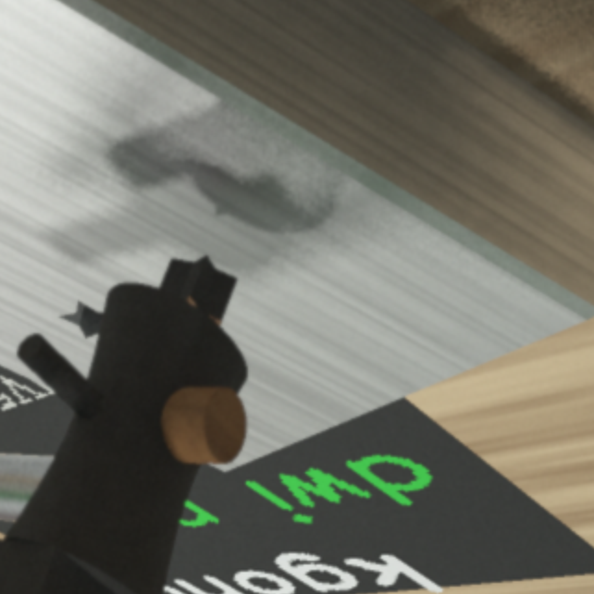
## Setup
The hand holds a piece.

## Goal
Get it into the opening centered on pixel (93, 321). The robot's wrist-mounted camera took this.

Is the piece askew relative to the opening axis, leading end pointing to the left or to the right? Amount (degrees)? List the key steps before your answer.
Leading end at (203, 273)
20 mm back along its center line: (106, 520)
If it were straight, that would be at (146, 527)
The difference has a component of 39.7 px to the left
At about 15.49 px/mm, that's 39.7 / 15.49 = 2.6 mm
Its back end leans asin(2.6 / 20) = 7° that way, so its leading end points to the right
Answer: Right, 7°

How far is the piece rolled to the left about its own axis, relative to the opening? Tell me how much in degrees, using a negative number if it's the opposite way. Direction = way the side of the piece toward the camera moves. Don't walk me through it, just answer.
-25

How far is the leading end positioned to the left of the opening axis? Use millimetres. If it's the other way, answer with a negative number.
-7.5

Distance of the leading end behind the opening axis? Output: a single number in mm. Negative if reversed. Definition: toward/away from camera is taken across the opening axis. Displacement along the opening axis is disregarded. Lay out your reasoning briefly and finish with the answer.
Leading end at (203, 273), opening at (93, 321)
Gap along the axis ≈ 4.7 mm
Pushed straight in, it lands at (215, 221)
Its miss has a component of 124.8 px toward the viewer
Scale that way ≈ 6.91 px/mm
Offset = 124.8 / 6.91 = 18.1 mm
Answer: -18.1

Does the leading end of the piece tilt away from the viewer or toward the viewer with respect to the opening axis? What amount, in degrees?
Toward, 3°

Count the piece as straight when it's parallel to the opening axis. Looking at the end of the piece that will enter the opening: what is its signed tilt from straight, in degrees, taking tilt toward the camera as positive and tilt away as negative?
3°

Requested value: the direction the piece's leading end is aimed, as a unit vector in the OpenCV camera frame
[0.37, -0.86, 0.35]

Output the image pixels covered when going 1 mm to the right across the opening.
11.3

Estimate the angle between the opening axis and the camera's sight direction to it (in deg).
59°

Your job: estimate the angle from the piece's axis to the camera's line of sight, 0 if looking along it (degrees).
59°
